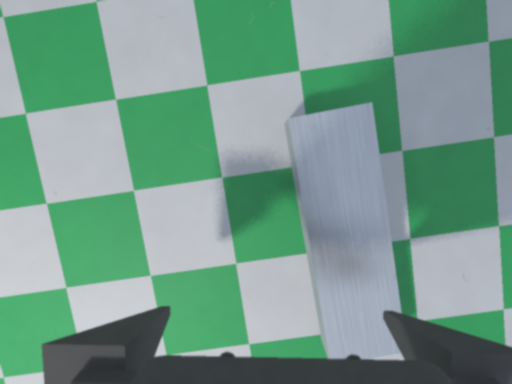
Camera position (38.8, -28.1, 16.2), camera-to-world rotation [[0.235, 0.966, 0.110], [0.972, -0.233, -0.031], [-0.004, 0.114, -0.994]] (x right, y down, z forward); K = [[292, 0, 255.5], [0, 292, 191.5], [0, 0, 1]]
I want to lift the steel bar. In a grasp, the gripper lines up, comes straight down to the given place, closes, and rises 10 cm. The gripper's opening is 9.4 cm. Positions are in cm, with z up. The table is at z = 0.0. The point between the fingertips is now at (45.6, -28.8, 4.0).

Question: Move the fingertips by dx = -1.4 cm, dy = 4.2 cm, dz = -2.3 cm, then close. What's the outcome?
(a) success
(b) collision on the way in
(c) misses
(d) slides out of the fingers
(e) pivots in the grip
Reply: a

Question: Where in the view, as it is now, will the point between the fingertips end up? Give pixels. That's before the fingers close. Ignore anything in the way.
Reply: (348, 245)

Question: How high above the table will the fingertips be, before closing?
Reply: 1.7 cm
